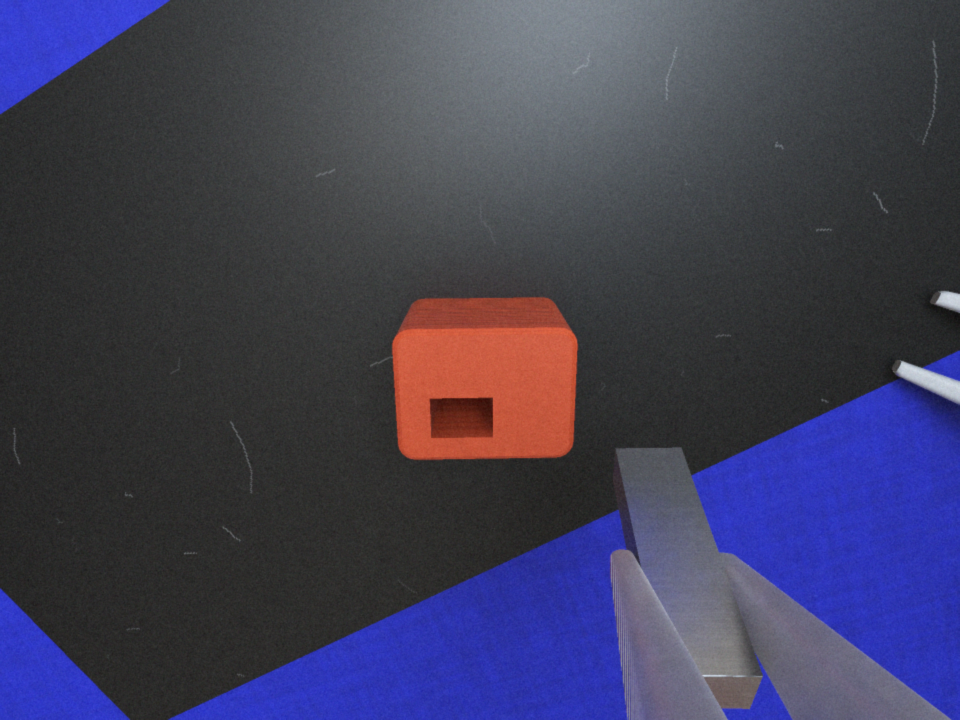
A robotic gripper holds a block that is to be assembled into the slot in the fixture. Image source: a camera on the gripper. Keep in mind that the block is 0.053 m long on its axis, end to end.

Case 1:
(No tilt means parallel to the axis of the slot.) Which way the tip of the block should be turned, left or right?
It should be turned to the left.
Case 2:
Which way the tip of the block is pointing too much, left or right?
It points too much to the right.
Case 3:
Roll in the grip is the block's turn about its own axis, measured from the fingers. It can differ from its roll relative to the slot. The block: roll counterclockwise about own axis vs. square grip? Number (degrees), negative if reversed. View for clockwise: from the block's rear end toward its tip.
+2.5
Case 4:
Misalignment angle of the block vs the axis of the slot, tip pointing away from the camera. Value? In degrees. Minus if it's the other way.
-14.0
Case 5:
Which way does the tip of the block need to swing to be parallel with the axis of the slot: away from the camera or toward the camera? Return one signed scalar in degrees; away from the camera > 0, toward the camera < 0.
+14.0
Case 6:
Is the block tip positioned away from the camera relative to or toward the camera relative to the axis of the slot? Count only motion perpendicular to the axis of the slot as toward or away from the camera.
away
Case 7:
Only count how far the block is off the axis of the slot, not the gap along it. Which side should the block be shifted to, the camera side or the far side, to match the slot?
The camera side, 19.2 mm.
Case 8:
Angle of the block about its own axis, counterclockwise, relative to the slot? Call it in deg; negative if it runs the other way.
+2.6
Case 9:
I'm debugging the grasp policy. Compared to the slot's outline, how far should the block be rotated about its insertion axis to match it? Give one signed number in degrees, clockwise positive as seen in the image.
2.6°
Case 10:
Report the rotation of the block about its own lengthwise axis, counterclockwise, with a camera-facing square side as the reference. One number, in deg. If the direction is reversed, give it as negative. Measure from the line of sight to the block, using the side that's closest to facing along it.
-16.3
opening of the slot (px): (461, 418)
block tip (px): (646, 463)
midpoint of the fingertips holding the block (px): (670, 561)
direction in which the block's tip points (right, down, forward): [0.05, -0.54, 0.84]
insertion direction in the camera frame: [-0.02, -0.30, 0.95]
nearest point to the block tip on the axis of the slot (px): (460, 439)
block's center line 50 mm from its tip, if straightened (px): (736, 616)
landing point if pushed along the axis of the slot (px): (632, 440)
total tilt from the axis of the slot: 16.0°
